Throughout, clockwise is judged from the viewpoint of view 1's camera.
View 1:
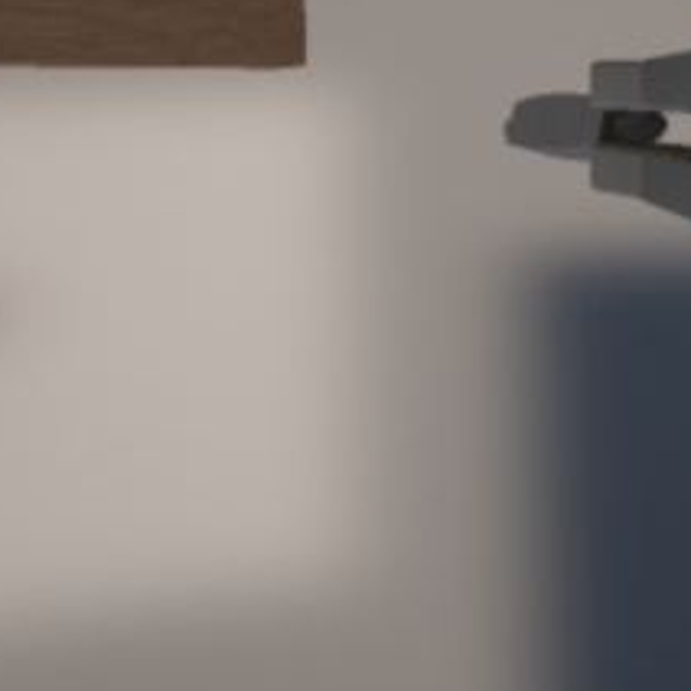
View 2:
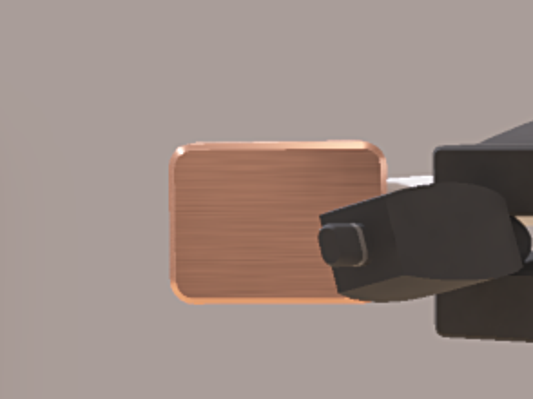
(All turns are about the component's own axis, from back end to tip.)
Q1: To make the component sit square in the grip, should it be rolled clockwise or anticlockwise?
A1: anticlockwise

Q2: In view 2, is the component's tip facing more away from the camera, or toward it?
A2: toward

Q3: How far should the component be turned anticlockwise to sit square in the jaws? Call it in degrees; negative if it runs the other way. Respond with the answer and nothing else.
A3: 16
